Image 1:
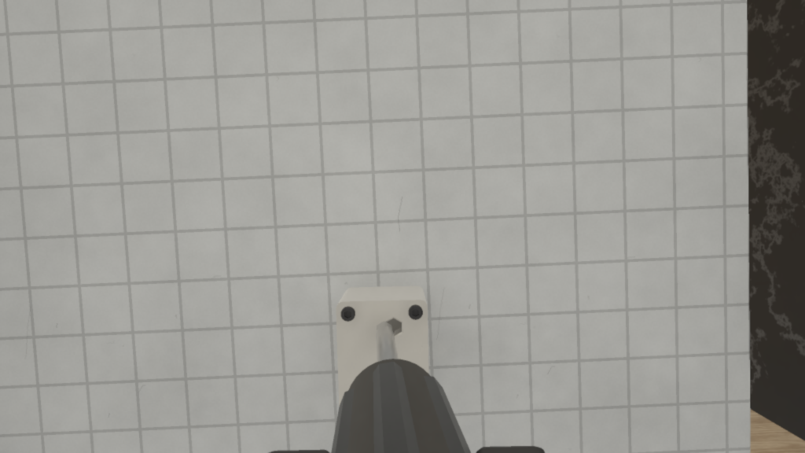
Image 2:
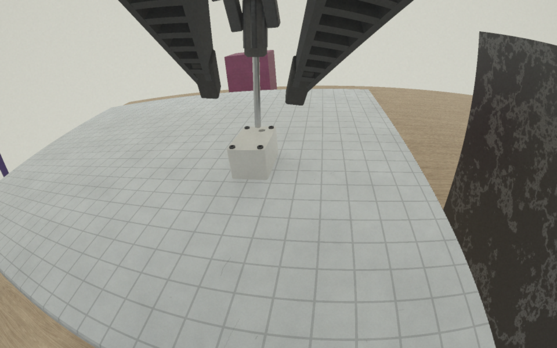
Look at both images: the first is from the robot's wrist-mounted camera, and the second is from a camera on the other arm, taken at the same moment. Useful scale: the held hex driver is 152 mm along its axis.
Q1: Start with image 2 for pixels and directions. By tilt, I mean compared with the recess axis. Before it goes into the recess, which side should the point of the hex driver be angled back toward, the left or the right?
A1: It should be angled back toward the right.
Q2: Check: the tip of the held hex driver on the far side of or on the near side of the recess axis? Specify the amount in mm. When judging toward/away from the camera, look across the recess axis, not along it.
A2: 1.6 mm to the far side
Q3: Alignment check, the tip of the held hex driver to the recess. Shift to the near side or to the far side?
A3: Near side
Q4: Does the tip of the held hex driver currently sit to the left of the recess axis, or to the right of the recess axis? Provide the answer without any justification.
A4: Left
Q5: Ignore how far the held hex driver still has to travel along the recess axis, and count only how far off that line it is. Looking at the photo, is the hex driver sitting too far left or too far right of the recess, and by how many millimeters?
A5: Too far left, 3.9 mm
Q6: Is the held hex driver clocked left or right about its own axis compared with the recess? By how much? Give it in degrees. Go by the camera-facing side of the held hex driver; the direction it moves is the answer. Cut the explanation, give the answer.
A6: 0°
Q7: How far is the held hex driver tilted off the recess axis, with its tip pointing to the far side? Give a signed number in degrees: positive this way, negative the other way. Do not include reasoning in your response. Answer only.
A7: -1
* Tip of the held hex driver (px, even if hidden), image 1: (384, 329)
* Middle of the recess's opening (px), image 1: (393, 327)
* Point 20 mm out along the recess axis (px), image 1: (392, 340)
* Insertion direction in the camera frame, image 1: [0.00, -0.05, 1.00]
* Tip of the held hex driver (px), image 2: (258, 127)
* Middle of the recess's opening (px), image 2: (261, 130)
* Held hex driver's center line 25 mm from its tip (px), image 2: (257, 106)
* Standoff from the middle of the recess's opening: 4.0 mm
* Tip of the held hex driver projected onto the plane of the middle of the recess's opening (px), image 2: (258, 130)
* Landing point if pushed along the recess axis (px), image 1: (384, 326)
